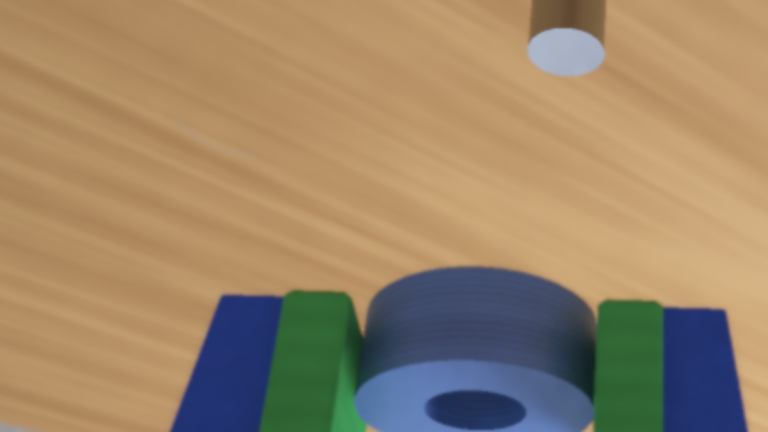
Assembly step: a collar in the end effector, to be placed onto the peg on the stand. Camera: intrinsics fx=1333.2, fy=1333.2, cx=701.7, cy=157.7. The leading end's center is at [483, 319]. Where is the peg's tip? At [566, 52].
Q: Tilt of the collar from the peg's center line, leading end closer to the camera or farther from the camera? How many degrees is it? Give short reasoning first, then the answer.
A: If it were straight, the collar would be seen about 63° from end-on
It's seen about 63° from end-on
Its back end leans 63 - 63 = 0°
Answer: 0 degrees
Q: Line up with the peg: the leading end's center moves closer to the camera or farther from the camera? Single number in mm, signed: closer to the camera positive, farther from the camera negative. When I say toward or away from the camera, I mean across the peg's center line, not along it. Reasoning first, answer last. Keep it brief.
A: Leading end at [483, 319], peg at [566, 52]
Gap along the axis ≈ 29.3 mm
Pushed straight on, it lands at [507, 61]
Its miss has a component of 13.8 px farther from the camera
Scale that way ≈ 6.1 px/mm
Offset = 13.8 / 6.1 = 2.3 mm
Answer: 2.3
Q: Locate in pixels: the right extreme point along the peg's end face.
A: [604, 55]
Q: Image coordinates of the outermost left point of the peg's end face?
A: [527, 49]
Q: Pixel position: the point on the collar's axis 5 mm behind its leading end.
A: [478, 371]
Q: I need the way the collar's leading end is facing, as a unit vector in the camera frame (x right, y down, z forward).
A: [-0.01, -0.83, 0.55]
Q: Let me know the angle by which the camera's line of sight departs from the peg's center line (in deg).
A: 52
